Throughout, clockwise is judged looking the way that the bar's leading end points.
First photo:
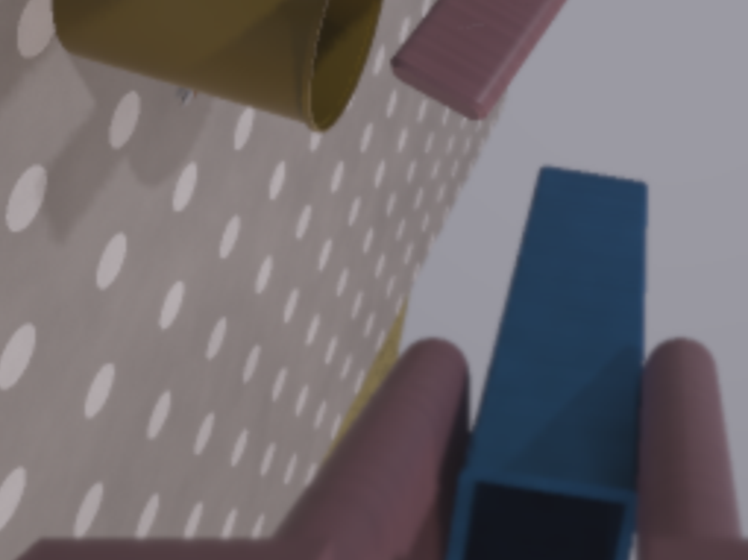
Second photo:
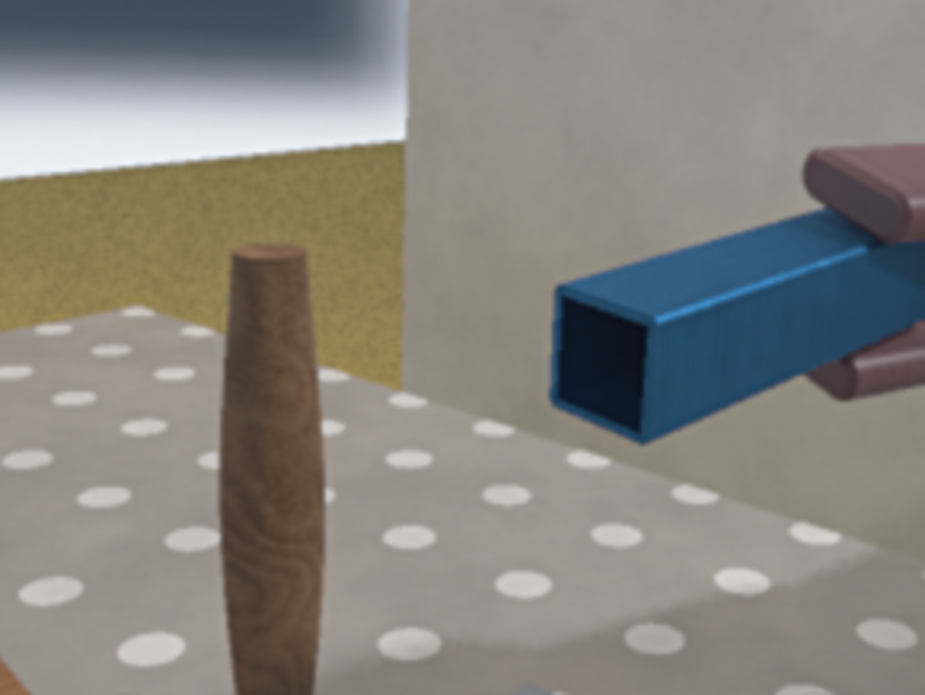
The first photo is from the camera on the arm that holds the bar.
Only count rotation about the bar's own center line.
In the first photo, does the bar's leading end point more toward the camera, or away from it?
away
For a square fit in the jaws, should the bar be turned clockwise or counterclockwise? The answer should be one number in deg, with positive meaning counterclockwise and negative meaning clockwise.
10
